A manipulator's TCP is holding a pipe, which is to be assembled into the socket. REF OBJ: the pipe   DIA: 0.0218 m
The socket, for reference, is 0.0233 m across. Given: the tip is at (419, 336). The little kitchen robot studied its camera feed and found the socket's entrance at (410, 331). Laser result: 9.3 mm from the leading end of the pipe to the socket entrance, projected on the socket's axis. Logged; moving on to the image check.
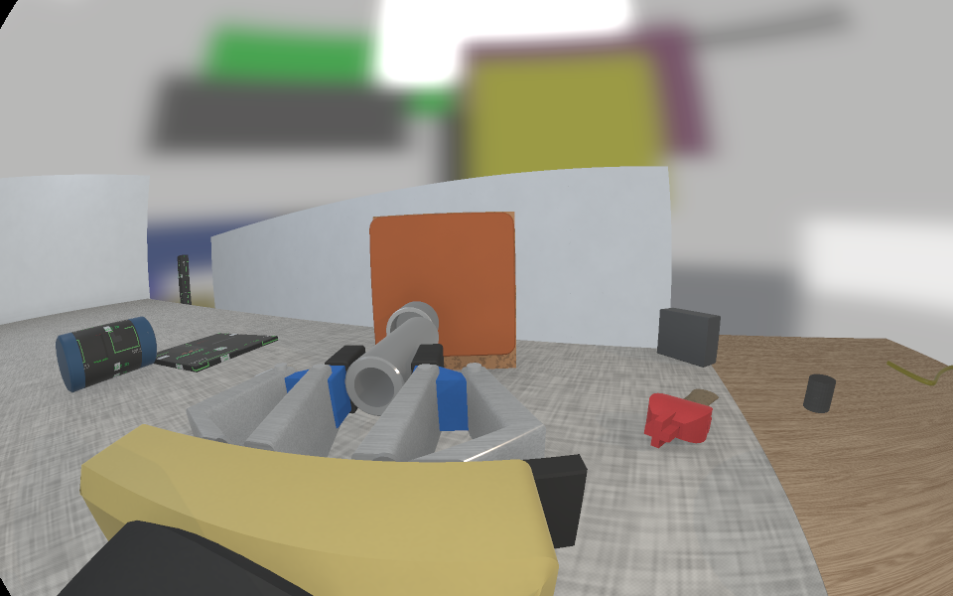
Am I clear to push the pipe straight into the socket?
Not yet. Swing the pipe's rear end 3° right, pivoting on its tip. Move the pipe 6.6 mm left and 0.6 mm up in the image. Then push it straight in.
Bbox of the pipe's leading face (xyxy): [399, 316, 438, 355]
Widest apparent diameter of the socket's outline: 41 px
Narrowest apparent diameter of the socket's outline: 39 px
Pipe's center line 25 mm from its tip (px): (408, 348)
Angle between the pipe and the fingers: 4°
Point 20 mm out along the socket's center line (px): (403, 340)
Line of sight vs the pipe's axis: 18°
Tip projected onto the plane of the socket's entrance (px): (421, 332)
